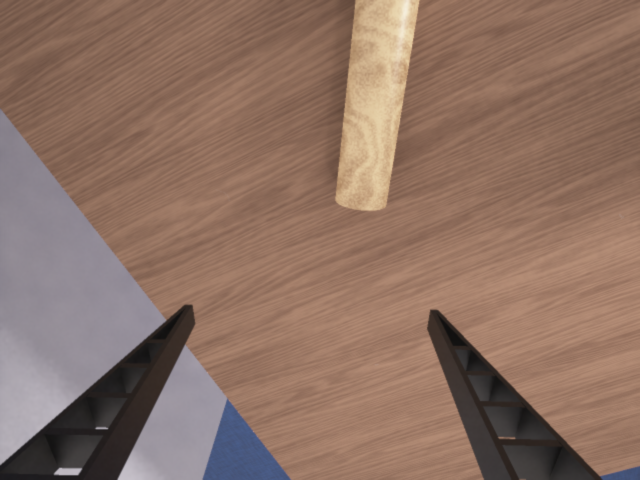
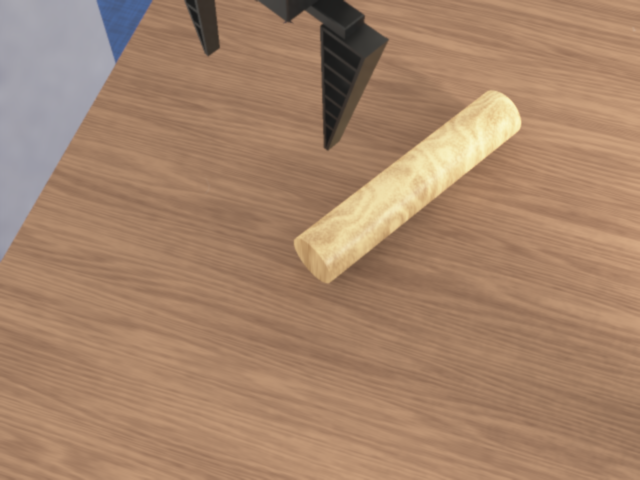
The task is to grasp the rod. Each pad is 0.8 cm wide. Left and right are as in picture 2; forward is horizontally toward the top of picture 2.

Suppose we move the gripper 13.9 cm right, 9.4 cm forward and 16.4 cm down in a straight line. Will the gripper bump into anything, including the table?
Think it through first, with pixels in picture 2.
Path of the gripper's tip: (269, 96) to (476, 141)
Height above the table: 15.3 cm to -1.1 cm
After 22.0 cm, a finger hits the table at (517, 169).
Answer: Yes
